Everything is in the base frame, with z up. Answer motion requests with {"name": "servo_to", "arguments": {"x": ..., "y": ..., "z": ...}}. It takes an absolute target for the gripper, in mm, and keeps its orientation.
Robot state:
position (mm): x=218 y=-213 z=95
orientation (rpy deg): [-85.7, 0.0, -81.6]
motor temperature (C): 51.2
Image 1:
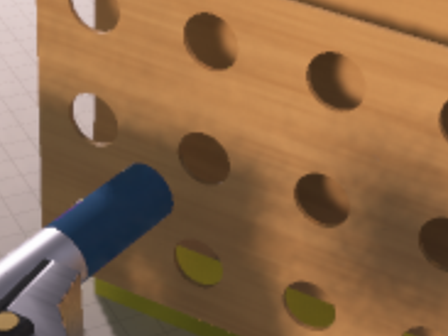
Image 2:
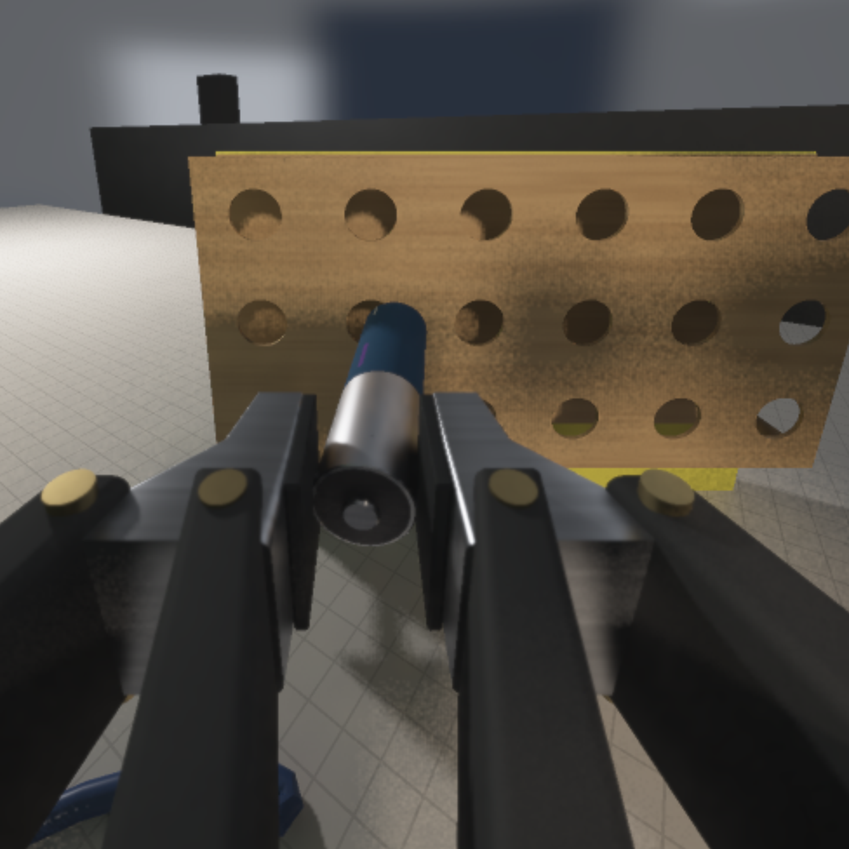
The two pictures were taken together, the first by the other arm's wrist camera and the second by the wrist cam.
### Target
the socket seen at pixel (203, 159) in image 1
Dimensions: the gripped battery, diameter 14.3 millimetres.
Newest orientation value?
[-85.7, 0.0, -81.6]
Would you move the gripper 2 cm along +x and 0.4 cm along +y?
{"name": "servo_to", "arguments": {"x": 238, "y": -209, "z": 95}}
